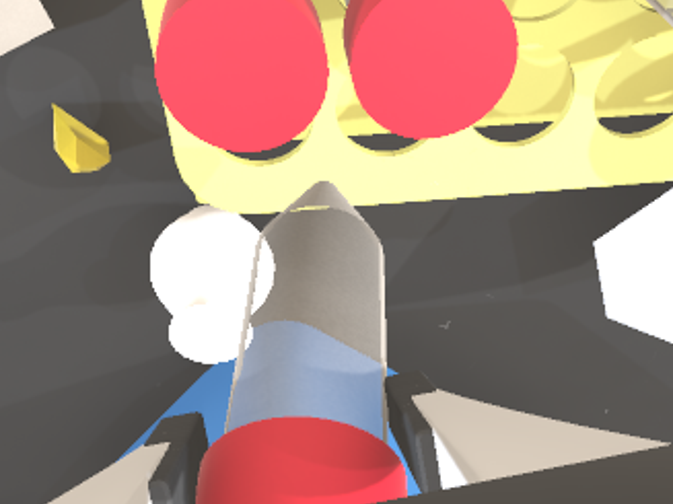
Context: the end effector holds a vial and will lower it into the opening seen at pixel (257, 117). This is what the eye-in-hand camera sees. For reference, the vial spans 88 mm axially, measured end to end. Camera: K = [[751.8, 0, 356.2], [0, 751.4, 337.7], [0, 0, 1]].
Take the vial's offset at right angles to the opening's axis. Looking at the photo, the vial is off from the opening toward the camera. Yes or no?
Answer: Yes

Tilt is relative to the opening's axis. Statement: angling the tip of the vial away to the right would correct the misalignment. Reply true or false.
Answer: false

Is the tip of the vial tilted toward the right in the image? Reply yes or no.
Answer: yes

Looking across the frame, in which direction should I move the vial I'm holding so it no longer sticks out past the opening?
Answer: To the left.
